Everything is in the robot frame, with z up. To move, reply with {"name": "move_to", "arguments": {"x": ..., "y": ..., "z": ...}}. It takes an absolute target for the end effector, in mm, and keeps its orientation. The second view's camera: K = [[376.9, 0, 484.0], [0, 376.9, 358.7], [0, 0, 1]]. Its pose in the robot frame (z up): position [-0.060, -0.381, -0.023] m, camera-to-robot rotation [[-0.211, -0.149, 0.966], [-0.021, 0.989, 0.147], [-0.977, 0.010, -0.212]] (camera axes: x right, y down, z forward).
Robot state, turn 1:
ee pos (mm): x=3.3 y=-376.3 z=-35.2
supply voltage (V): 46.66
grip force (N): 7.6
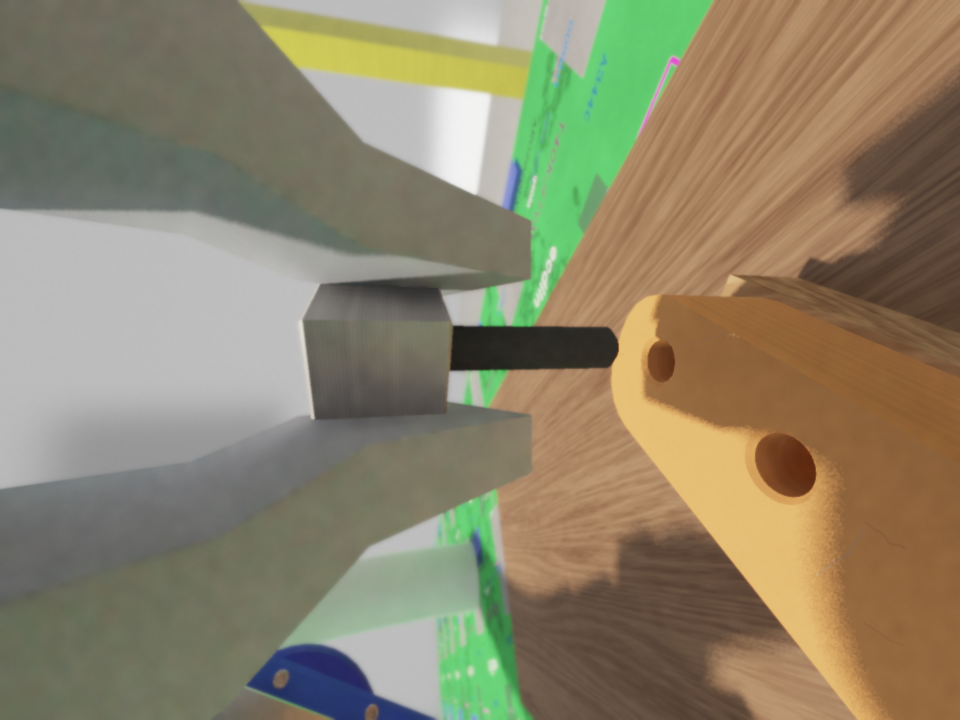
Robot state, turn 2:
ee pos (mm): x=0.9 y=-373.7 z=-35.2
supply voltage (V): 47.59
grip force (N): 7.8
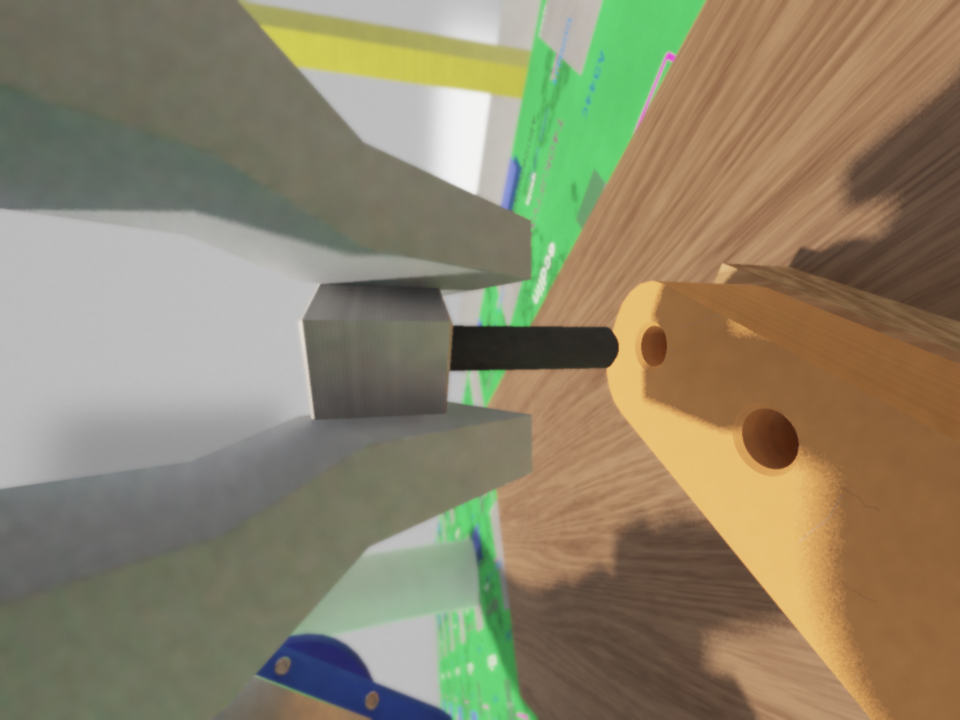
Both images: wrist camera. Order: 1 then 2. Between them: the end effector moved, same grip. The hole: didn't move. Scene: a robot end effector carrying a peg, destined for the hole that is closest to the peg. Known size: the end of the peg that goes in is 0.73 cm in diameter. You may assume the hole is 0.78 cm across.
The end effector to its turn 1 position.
{"name": "move_to", "arguments": {"x": 3.3, "y": -376.3, "z": -35.2}}

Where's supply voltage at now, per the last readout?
47.59 V

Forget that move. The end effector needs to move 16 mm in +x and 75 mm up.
{"name": "move_to", "arguments": {"x": 16.9, "y": -373.7, "z": 39.8}}
